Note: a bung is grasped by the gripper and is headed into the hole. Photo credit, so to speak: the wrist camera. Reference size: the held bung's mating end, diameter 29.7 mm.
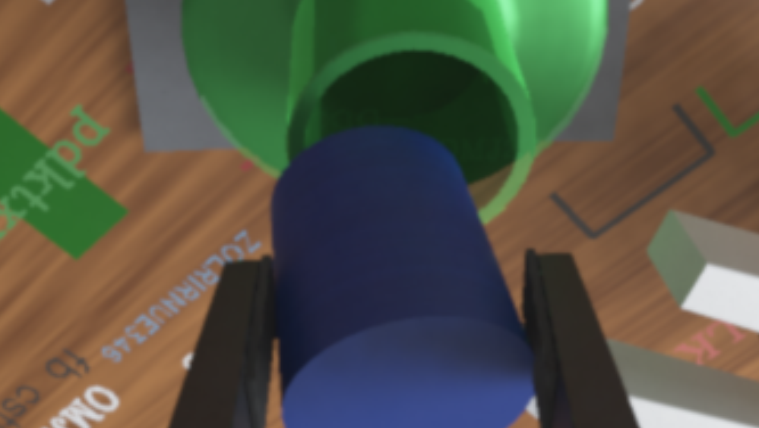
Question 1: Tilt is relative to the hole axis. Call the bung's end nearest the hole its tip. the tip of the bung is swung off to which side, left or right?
left
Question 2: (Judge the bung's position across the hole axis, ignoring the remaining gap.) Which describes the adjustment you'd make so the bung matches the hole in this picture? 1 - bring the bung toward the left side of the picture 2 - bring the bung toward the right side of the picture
2
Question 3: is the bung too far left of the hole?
yes
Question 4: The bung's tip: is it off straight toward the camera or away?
Toward, by 11°.
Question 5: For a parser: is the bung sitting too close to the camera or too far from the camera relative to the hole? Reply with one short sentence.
It is too far from the camera.
